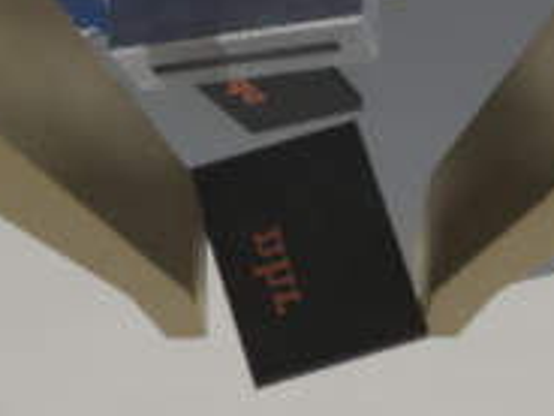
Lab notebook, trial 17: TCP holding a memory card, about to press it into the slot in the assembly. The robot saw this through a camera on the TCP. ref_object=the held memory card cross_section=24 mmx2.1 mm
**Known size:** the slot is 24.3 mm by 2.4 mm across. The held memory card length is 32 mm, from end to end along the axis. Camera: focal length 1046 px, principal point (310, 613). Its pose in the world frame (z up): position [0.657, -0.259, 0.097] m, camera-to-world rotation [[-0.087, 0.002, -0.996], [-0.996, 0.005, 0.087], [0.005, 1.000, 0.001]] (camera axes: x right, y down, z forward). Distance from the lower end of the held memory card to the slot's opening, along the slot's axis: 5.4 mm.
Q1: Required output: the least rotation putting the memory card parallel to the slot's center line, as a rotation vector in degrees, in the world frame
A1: [-18, -7, 0]

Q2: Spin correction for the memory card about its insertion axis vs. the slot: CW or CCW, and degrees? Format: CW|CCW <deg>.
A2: CCW 13

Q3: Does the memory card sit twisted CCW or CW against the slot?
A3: It sits twisted 13° CW.

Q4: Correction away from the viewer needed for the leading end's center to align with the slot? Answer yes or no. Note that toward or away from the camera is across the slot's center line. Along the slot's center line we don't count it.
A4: no

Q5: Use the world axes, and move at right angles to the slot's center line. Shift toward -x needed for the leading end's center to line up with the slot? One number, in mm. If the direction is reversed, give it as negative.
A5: -12.9

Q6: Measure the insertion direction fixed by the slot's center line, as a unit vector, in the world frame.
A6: [0.00, 0.00, -1.00]

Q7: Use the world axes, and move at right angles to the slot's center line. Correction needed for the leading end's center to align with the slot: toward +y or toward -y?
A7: +y

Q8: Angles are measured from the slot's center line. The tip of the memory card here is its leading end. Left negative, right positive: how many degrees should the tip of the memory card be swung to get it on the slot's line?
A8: 16°

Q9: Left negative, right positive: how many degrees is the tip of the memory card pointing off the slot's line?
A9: -16°

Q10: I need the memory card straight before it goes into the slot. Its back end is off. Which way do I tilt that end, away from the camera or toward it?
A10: Away from the camera.

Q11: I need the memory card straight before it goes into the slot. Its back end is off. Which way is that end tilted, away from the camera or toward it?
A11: Toward the camera.

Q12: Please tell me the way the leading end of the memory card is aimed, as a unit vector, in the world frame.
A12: [-0.12, 0.30, -0.95]

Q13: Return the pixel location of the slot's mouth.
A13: (244, 58)

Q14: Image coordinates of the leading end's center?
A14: (271, 147)

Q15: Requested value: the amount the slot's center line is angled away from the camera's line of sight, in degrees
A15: 62

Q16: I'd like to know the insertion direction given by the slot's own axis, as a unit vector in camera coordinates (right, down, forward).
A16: [-0.01, -1.00, 0.00]

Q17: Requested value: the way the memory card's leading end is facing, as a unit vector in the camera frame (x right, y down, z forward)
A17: [-0.29, -0.94, 0.15]

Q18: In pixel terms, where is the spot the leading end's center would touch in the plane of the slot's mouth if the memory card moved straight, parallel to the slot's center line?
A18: (271, 107)
